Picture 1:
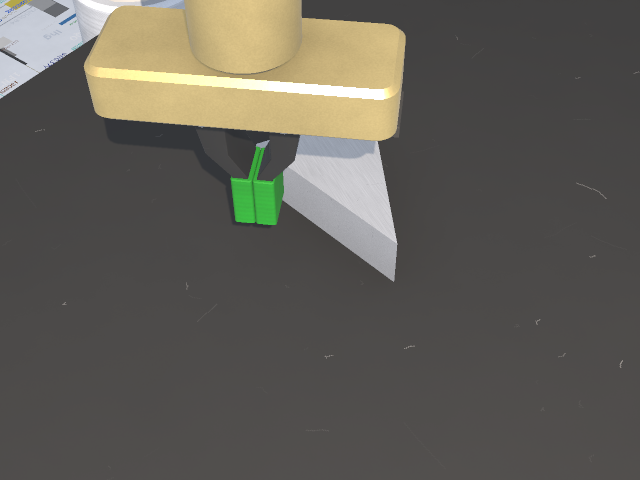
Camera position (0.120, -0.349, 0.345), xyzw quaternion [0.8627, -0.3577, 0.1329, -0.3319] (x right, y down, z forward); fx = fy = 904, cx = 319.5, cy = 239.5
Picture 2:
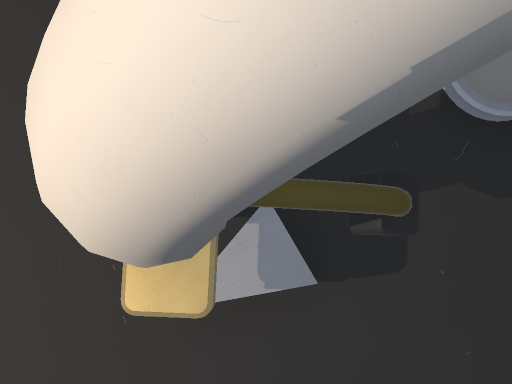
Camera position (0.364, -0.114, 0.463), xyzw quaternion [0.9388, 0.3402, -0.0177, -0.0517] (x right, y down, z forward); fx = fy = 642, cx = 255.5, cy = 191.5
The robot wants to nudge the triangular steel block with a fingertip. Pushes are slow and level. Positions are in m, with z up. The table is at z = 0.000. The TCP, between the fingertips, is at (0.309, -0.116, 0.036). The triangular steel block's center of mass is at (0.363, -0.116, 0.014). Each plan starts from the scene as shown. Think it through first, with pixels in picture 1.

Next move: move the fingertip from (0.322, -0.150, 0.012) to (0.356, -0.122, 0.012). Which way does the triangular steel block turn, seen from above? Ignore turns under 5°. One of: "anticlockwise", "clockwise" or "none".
Center of mass: (339, 181)
Path: (330, 262) to (338, 197)
The line of the push goes through the center of mass.
The fingertip meets that side 39° from head-on, so it slides along it, and the force ends up right of the center of mass.
That turns it counterclockwise.
Answer: anticlockwise

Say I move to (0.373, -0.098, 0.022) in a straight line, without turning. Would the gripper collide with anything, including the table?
Path of the gripper's tip: (260, 206) to (329, 145)
Height above the table: 0.036 m to 0.022 m
After 0.040 m, a finger hits the triangular steel block at (304, 154).
Answer: Yes.

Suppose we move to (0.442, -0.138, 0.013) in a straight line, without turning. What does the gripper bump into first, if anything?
Path of the gripper's tip: (260, 206) to (467, 132)
Height above the table: 0.036 m to 0.013 m
After 0.048 m, a finger hits the triangular steel block at (340, 163).
Answer: The triangular steel block

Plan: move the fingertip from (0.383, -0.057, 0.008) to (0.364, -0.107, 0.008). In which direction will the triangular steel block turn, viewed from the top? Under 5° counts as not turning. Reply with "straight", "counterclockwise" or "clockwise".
Center of mass: (339, 181)
Path: (289, 122) to (329, 181)
Looking along the push, its line passes 0.002 m right of the center of mass.
That leaves almost no lever to turn it.
Answer: straight

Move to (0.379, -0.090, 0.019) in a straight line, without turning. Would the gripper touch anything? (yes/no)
Path of the gripper's tip: (260, 206) to (324, 137)
Height above the table: 0.036 m to 0.019 m
After 0.037 m, a finger hits the triangular steel block at (309, 182).
Answer: yes

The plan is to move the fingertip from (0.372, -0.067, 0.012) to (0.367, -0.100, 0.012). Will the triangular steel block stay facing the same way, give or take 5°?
Center of mass: (339, 181)
Path: (287, 133) to (323, 167)
Looking along the push, its line passes 0.001 m left of the center of mass.
That leaves almost no lever to turn it.
Answer: Yes
